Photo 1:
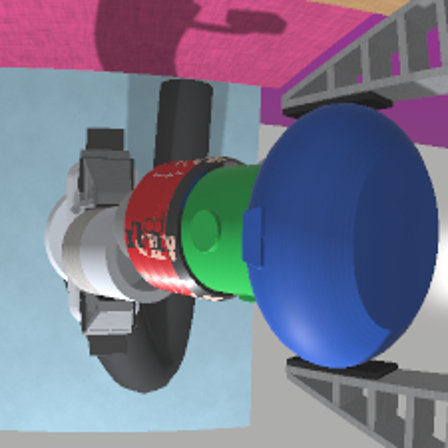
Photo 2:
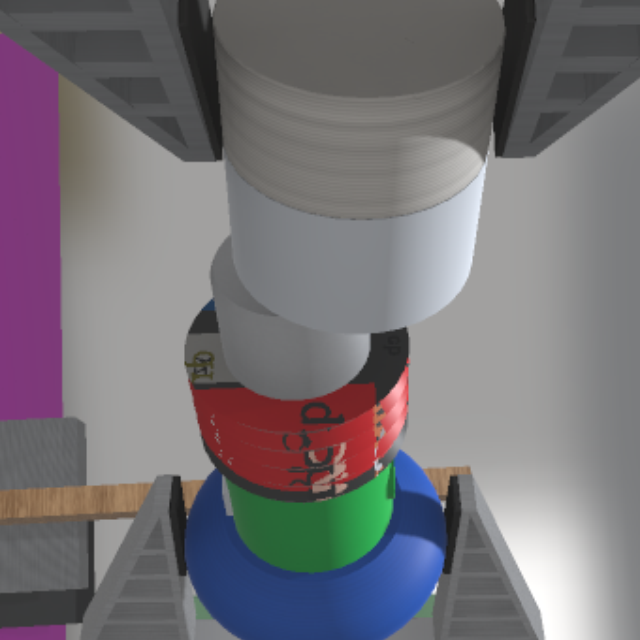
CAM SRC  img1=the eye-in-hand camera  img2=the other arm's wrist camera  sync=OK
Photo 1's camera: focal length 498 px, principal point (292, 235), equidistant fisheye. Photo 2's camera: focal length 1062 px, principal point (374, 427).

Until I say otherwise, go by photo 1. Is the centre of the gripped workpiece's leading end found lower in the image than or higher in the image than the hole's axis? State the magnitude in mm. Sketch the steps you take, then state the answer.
Tip at (145, 224), hole at (149, 253)
Gap along the axis ≈ 10.0 mm
Pushed straight in, it lands at (129, 225)
Its miss has a component of 27.7 px up in the image
Scale that way ≈ 2.92 px/mm
Offset = 27.7 / 2.92 = 9.5 mm
So: Higher, 9.5 mm

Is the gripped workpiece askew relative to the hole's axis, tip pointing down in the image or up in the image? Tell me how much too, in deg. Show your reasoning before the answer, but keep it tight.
Tip at (145, 224)
50 mm back along its center line: (256, 230)
If it were straight, that would be at (257, 220)
The difference has a component of 10.3 px down in the image
At about 4.02 px/mm, that's 10.3 / 4.02 = 2.6 mm
Its rear end leans asin(2.6 / 50) = 3° that way, so its tip points up in the image
So: Up, 3 degrees

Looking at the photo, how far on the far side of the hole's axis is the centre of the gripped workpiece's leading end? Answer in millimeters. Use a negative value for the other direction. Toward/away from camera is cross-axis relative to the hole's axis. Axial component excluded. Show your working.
Photo 1: tip at (145, 224), hole at (149, 253)
Photo 2: tip at (288, 262), hole at (352, 247)
Let g be the gap along the axis, d the offset away from photo 1's camera, and s the offset downward in photo 1
s ≈ -9.5 mm
In photo 1 it looks -1.4 mm out along the axis: 0.56 g + 0.83 d + 0.04 s = -1.4
In photo 2 it looks 2.6 mm out along the axis: 0.75 g + 0.66 d - 0.04 s = 2.6
Solving: g = 9.9 mm, d = -7.9 mm
So: -7.9

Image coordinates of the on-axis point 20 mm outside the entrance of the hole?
(184, 254)

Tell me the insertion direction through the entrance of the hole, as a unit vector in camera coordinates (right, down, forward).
[-0.77, 0.01, 0.64]

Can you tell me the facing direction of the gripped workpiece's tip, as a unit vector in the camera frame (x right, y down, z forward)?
[-0.77, -0.05, 0.64]

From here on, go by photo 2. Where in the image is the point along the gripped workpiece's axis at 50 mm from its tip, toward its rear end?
(308, 454)

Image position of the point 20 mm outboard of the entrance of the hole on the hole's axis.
(349, 343)

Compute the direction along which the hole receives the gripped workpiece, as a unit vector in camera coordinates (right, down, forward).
[0.04, -0.63, -0.78]

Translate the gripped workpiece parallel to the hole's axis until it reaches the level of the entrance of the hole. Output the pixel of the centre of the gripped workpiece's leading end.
(287, 212)

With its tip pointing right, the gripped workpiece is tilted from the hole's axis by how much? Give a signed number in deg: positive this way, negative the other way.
-3

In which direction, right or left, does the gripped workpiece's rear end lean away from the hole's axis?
Right
